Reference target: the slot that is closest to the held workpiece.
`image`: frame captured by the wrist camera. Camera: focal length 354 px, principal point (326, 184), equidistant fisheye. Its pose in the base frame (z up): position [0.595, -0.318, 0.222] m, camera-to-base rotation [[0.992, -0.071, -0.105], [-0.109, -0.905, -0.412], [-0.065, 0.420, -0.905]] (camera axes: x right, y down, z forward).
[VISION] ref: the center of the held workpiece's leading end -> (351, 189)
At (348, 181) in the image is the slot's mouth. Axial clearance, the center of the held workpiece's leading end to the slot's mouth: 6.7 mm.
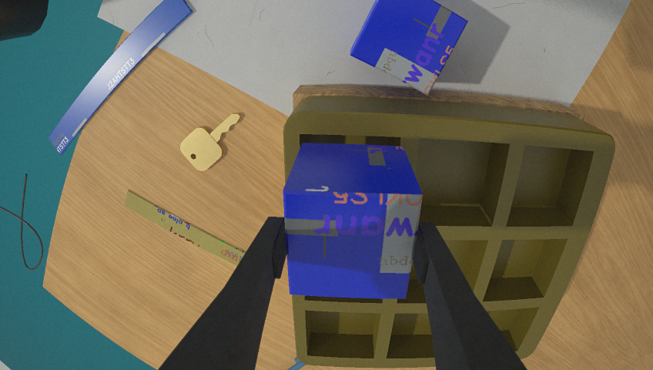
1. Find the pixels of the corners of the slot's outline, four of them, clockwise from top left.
(299, 134), (400, 137), (392, 224), (301, 221)

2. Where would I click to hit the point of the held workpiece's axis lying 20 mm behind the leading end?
(350, 212)

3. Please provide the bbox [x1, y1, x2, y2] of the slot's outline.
[299, 134, 400, 224]

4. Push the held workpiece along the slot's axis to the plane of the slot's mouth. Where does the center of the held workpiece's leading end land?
(351, 182)

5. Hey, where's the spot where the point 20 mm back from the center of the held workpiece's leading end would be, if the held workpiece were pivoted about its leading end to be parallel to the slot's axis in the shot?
(350, 212)

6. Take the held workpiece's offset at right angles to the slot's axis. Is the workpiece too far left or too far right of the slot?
right

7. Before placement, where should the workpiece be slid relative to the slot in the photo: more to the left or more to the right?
It should be slid more to the left.

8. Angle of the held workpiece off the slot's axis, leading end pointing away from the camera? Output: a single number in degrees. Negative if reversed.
0

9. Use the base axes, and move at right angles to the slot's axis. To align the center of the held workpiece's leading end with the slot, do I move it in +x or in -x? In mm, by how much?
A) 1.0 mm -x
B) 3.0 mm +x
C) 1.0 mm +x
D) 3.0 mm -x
A

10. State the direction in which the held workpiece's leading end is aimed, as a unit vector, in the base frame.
[0.00, 0.00, -1.00]

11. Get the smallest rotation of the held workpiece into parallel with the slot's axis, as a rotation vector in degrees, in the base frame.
[0, 0, 0]
